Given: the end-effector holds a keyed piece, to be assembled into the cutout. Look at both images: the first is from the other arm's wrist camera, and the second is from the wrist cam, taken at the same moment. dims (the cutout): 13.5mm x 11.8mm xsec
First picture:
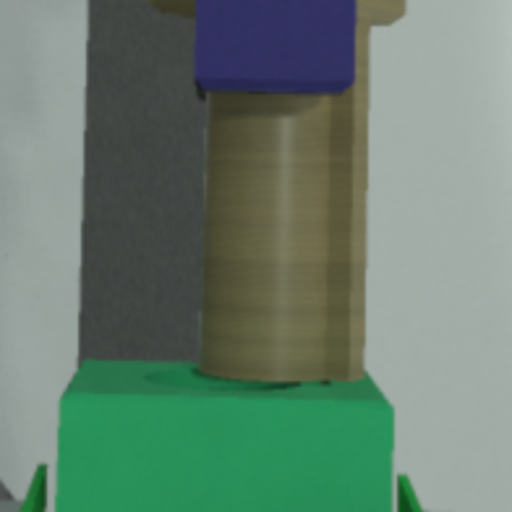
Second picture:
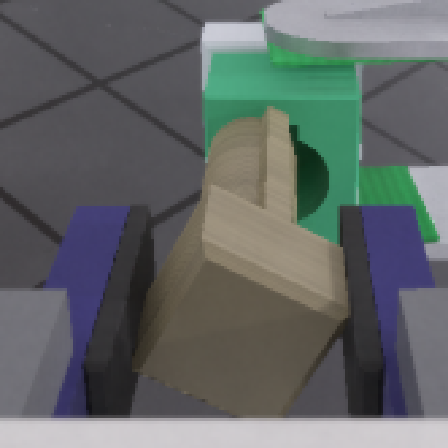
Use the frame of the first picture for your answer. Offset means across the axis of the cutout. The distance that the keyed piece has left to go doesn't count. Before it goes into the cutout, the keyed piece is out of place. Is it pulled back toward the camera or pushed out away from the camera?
Pushed out

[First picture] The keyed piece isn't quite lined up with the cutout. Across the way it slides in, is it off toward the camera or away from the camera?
away
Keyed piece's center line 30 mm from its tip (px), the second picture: x=242, y=292
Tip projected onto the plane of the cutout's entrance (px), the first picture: x=270, y=373
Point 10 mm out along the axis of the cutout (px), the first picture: x=229, y=239
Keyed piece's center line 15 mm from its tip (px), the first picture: x=275, y=169
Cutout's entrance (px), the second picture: x=282, y=181
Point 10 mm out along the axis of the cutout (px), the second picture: x=282, y=220
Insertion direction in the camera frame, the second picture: [0.01, -0.38, 0.92]
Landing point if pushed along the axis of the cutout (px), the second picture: x=251, y=156
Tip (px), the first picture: x=270, y=371
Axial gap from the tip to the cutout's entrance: 0.1 mm
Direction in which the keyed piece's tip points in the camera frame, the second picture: [0.01, -0.38, 0.92]
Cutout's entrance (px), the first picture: x=225, y=379

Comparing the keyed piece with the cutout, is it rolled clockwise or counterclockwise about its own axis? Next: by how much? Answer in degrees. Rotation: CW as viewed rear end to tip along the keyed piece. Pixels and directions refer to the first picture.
Clockwise, 28.8°

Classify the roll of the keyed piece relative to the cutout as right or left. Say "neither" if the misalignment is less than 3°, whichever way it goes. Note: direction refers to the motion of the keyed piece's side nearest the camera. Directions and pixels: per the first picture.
Left
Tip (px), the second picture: x=251, y=157

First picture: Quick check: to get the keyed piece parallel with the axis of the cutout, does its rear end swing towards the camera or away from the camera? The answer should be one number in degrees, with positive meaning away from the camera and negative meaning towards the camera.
0.0

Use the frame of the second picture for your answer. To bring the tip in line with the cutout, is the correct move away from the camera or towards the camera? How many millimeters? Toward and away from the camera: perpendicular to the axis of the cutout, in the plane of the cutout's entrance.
Away, 3.3 mm

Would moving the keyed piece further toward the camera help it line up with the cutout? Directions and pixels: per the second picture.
No
